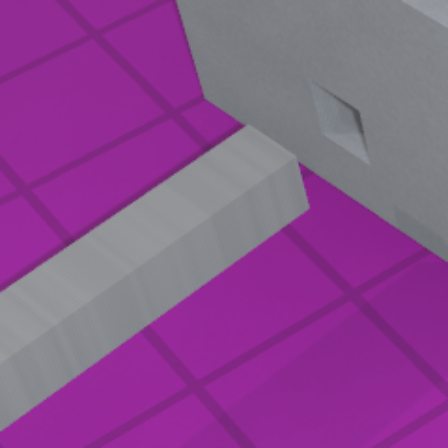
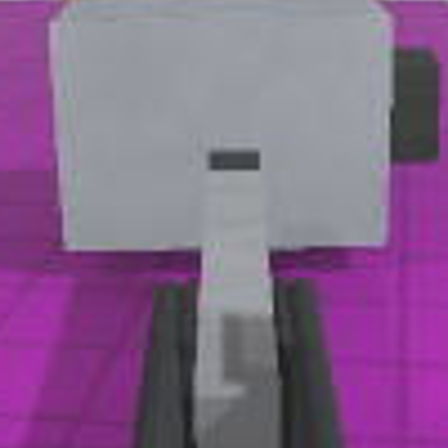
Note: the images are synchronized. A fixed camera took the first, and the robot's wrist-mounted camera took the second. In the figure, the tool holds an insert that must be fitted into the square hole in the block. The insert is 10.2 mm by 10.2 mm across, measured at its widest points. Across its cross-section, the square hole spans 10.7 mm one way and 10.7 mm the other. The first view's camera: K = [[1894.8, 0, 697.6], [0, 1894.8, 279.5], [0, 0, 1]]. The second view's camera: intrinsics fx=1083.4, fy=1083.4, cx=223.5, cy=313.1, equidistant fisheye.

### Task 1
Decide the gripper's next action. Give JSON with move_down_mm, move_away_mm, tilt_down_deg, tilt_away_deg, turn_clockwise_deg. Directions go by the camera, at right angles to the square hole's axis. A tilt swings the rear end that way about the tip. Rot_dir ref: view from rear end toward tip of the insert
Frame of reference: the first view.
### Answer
{"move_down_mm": -0.2, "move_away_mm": -0.2, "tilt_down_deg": 0, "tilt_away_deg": 0, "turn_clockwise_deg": 0}

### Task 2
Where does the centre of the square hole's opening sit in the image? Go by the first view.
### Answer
(340, 122)

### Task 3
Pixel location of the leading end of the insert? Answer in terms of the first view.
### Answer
(279, 166)

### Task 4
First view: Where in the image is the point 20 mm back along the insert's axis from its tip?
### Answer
(165, 245)

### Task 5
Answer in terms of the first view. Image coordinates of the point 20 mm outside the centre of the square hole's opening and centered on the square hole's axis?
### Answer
(231, 198)

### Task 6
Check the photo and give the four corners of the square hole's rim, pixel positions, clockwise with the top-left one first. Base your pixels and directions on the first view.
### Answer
(308, 78), (359, 110), (371, 166), (321, 133)

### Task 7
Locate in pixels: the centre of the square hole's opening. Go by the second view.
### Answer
(234, 175)

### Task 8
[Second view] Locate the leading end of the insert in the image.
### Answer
(234, 194)

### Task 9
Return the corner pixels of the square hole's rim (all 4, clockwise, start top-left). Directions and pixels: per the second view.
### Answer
(207, 150), (260, 150), (260, 199), (208, 200)

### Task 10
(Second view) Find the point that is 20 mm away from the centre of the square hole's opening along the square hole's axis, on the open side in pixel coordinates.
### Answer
(234, 207)

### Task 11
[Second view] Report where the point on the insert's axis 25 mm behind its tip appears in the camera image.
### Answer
(234, 240)

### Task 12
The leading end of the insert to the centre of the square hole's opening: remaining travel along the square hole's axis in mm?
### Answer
11.4 mm

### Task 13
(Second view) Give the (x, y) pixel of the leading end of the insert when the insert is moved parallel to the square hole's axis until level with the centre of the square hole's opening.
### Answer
(233, 176)

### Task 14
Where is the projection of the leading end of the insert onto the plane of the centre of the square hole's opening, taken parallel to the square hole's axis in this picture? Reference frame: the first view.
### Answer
(340, 123)

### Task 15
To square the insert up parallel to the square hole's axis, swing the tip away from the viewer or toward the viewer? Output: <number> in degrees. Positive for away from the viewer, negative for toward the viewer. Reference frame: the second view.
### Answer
0

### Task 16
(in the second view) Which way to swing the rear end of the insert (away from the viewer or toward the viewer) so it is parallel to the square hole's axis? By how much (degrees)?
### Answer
0°
